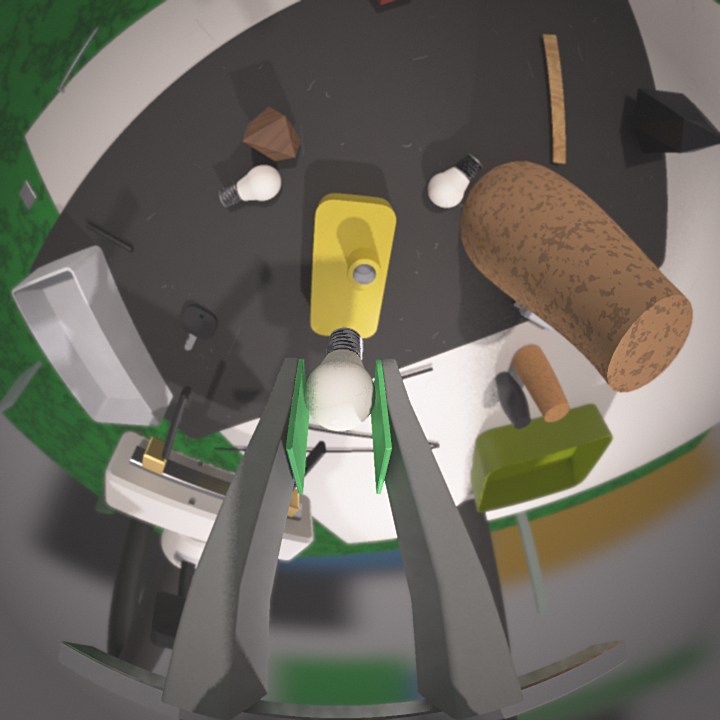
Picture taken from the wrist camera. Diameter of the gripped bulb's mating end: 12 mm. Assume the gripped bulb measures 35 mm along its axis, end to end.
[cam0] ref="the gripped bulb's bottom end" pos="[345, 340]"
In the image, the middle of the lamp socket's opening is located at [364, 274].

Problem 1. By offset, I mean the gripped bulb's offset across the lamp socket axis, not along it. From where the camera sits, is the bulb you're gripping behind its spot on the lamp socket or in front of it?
In front

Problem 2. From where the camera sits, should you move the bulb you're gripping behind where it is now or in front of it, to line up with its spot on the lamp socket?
Behind
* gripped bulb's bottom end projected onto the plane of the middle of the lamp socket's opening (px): [347, 260]

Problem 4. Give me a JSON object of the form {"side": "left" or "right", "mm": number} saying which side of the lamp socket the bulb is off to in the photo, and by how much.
{"side": "left", "mm": 9}

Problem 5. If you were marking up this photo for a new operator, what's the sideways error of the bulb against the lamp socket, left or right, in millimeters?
Left, 9 mm
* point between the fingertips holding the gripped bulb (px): [340, 388]
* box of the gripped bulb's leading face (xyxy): [328, 327, 362, 353]
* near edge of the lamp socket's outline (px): [364, 263]

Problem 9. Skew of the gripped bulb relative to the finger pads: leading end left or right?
right
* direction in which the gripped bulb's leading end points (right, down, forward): [0.03, -0.66, 0.75]
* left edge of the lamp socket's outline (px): [352, 274]
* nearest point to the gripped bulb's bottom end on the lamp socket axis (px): [370, 358]
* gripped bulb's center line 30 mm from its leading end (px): [338, 408]

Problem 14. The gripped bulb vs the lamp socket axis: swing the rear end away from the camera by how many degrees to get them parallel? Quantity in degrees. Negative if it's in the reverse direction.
+1
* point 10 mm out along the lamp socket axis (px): [365, 283]
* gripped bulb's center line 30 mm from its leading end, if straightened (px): [344, 409]
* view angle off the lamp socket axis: 26 deg
